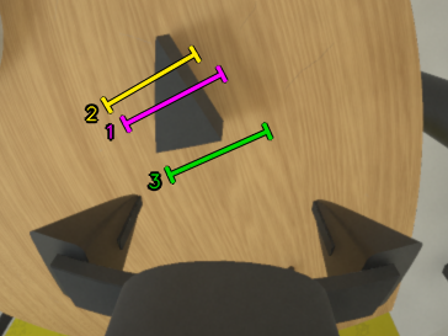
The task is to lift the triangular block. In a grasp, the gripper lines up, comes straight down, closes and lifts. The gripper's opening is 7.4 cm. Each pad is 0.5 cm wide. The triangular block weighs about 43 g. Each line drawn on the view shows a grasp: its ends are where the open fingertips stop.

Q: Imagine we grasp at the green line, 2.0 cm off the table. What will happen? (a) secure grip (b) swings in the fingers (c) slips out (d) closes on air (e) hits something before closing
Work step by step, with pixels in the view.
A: Open fingertips: (169, 174) and (267, 131)
Way in: clear.
Between the pads: nothing. They close 1.0 cm to the side of it.
Answer: d
